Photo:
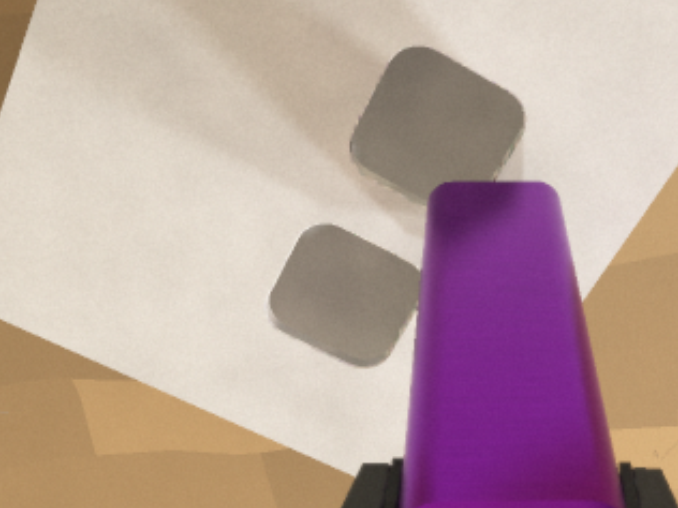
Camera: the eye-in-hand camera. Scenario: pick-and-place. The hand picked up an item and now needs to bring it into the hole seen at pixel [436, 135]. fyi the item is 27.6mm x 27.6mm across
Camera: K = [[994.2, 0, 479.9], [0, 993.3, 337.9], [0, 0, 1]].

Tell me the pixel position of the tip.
(493, 243)
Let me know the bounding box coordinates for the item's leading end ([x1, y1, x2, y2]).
[426, 180, 561, 301]
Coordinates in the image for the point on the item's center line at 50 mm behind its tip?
(500, 368)
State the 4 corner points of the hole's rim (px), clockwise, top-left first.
(404, 33), (537, 108), (464, 227), (338, 161)
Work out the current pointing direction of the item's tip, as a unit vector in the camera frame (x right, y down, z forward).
[-0.01, -0.50, 0.87]
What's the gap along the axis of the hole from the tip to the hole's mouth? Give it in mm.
14.7 mm
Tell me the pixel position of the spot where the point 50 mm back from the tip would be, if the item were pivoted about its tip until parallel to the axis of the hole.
(493, 367)
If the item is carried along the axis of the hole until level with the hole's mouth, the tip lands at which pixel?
(493, 215)
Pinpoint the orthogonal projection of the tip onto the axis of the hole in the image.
(432, 158)
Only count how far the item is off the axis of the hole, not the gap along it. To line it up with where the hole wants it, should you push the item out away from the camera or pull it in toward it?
Pull in
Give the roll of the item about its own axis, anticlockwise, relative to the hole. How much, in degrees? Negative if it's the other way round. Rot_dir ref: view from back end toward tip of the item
+30
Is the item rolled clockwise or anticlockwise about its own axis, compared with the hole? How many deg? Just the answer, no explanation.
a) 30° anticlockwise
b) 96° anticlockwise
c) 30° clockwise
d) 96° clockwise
a
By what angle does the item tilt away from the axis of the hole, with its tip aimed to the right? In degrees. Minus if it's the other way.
-1
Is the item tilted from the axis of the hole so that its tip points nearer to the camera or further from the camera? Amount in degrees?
0°
